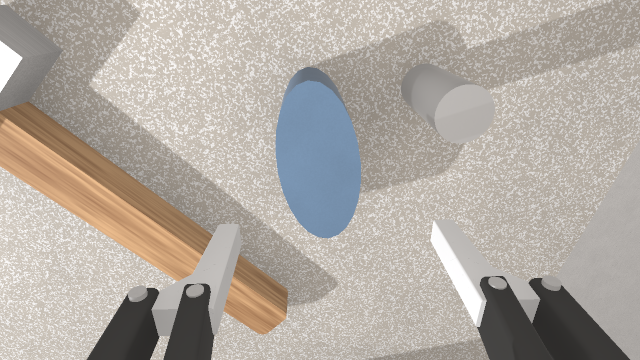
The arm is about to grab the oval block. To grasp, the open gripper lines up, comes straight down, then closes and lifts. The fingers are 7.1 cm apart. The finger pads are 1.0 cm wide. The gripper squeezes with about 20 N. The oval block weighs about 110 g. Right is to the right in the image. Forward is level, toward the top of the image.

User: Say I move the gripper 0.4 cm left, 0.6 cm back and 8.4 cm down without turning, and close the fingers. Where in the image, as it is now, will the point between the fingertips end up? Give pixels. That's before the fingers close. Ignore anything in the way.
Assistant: [318, 161]

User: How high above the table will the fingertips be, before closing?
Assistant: 1.3 cm

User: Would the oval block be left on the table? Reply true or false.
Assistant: false
